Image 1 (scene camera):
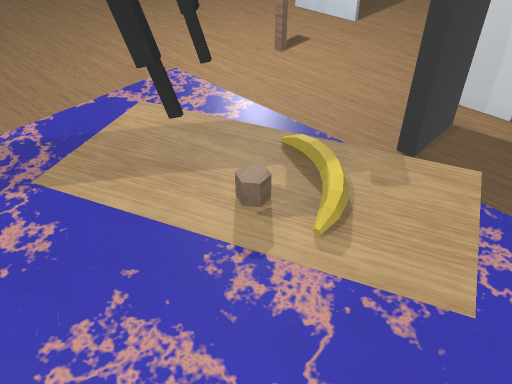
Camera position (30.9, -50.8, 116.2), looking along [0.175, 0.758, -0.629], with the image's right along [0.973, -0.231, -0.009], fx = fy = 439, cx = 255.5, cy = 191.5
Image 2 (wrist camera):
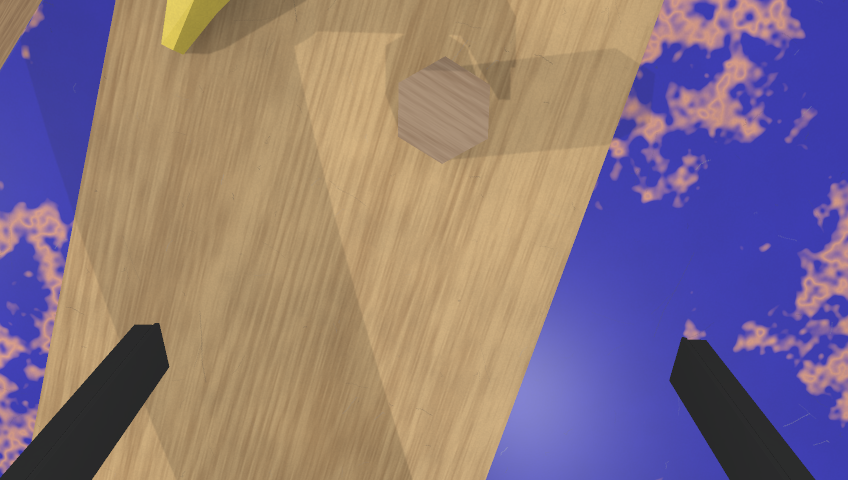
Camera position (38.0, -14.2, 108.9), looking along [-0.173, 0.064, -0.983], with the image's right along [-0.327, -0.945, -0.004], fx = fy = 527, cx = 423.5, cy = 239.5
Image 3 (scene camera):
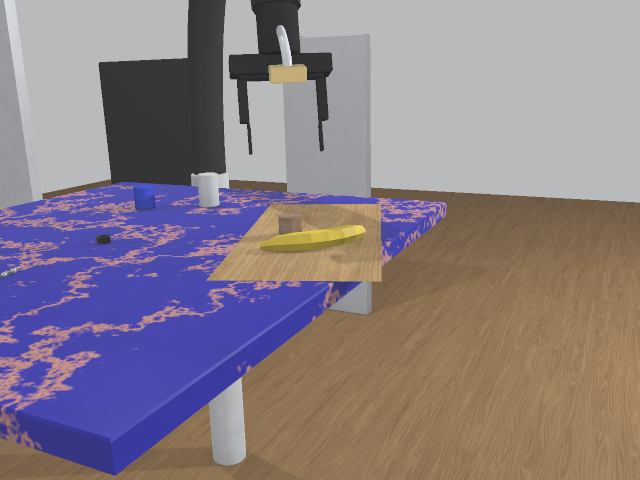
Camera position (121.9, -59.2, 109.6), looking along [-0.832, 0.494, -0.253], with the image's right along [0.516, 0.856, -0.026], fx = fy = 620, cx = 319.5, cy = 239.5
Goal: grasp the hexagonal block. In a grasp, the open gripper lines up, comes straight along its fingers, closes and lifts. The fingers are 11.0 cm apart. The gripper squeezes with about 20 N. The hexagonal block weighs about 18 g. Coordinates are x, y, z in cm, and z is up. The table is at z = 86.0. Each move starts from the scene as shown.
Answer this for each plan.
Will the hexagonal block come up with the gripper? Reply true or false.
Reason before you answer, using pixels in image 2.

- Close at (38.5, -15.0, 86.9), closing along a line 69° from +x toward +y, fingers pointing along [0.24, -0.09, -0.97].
Open fingertips: (307, 118) and (576, 128)
Their height above the table: 0.9 cm
Way in: clear.
The fingers overlap it by 2.4 cm from their tips.
Width at the pads: 3.2 cm
Once gripped, the pads press on it head-on.
Weight: about 18 g
Center of mass: (442, 113)
The pads can hold that.
Answer: true

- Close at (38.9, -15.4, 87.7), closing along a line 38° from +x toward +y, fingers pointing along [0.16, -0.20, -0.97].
Open fingertips: (326, 29) and (561, 187)
Their height above the table: 1.7 cm
Way in: clear.
The fingers overlap it by 1.6 cm from their tips.
Width at the pads: 3.7 cm
Once gripped, the pads press on it head-on.
Weight: about 18 g
Center of mass: (442, 113)
The pads can hold that.
Answer: true
